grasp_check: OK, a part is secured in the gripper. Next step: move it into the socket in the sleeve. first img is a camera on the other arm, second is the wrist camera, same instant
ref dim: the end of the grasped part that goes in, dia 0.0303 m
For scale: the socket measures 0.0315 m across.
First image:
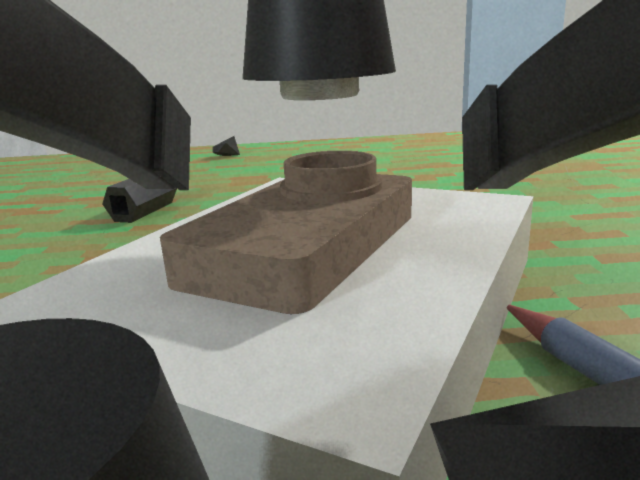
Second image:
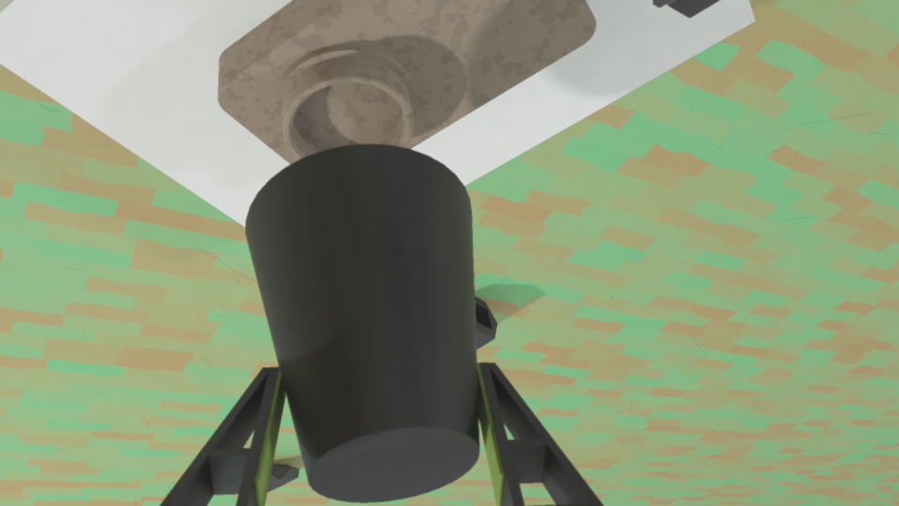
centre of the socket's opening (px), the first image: [329, 159]
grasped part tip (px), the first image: [320, 96]
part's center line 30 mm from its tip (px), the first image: [316, 11]
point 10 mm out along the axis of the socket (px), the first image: [328, 133]
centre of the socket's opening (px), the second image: [350, 131]
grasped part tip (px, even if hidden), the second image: [358, 207]
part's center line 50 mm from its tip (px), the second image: [381, 370]
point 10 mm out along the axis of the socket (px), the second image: [353, 155]
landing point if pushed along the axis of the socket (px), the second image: [350, 146]
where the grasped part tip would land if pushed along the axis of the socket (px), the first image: [323, 156]

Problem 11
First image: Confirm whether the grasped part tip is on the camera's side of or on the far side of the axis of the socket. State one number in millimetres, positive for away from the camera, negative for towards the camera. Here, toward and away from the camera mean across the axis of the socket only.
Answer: 5.3

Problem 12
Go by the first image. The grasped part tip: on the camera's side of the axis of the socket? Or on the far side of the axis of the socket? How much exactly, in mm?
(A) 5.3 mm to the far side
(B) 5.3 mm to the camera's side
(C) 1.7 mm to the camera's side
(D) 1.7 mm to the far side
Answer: A

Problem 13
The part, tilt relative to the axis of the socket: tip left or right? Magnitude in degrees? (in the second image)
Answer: left, 0.1°
